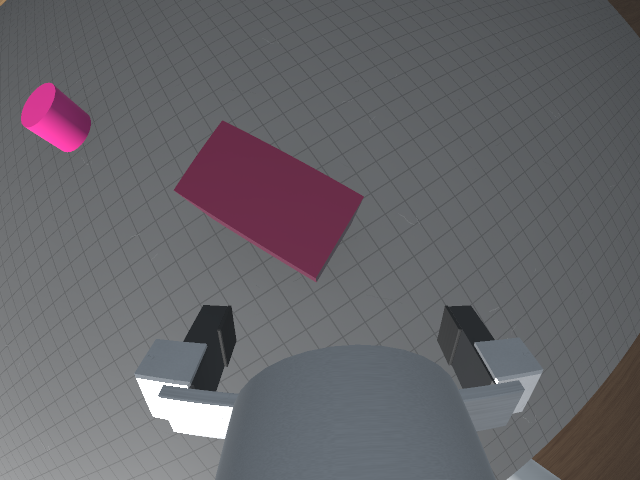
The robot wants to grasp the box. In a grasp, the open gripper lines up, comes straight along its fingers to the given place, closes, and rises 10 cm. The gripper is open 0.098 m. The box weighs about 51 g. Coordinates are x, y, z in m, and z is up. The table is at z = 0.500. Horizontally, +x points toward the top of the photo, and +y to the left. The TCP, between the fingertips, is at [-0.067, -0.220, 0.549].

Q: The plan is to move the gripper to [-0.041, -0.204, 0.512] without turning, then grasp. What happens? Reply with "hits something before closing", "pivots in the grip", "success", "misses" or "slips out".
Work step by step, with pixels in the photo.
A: Open fingertips: [223, 272] and [391, 274]
Their height above the table: 0.012 m
Way in: clear.
The fingers overlap it by 0.025 m from their tips.
They meet a corner or a slope.
That's too steep for friction to hold.
Answer: slips out
